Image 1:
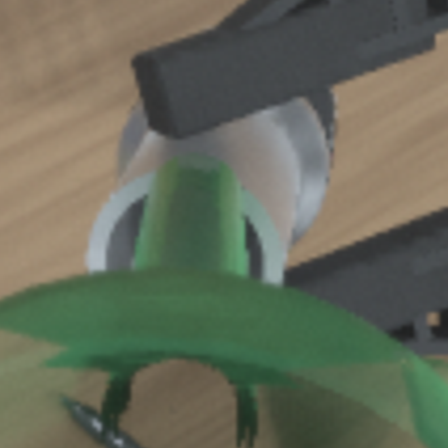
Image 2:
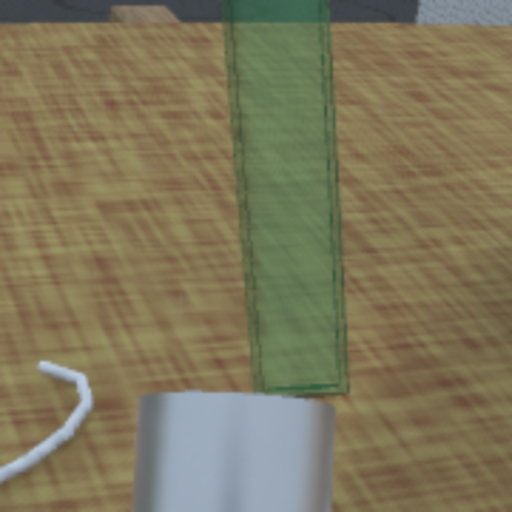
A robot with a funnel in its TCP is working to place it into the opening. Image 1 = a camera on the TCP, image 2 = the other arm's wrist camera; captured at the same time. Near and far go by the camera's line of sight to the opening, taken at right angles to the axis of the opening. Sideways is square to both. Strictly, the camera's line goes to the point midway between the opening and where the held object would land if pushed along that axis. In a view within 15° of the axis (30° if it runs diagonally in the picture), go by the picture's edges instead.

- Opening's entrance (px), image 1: (184, 263)
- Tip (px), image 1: (195, 197)
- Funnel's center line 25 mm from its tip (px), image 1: (188, 294)
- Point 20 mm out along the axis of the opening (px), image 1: (160, 323)
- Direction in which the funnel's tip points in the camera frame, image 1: [-0.01, -0.19, 0.98]
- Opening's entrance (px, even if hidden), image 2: (236, 403)
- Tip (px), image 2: (301, 396)
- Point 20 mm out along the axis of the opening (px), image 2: (246, 200)
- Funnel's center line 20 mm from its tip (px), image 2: (287, 186)
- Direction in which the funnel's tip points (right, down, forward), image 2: [0.06, 0.98, -0.19]
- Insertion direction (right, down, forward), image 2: [-0.05, 0.97, -0.24]
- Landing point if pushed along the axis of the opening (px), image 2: (301, 403)
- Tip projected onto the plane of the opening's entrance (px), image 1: (195, 196)

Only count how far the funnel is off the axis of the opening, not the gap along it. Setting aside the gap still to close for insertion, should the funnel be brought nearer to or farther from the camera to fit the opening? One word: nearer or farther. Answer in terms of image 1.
farther

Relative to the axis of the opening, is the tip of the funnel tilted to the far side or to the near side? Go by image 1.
Near side

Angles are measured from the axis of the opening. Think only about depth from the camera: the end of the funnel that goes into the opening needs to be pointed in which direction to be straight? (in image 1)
Away from the camera

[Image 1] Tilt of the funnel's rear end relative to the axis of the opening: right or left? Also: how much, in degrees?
6° right

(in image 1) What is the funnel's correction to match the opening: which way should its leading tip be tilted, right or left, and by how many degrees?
Right, 6 degrees

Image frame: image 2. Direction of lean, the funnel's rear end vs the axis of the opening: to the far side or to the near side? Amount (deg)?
3° to the near side

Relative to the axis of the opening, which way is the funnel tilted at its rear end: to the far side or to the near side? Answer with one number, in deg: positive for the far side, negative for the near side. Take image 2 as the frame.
-3

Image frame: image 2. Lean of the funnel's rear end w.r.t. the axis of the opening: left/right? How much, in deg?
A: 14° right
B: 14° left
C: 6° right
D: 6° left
D

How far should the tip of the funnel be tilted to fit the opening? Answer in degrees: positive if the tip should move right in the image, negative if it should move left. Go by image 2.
-6°
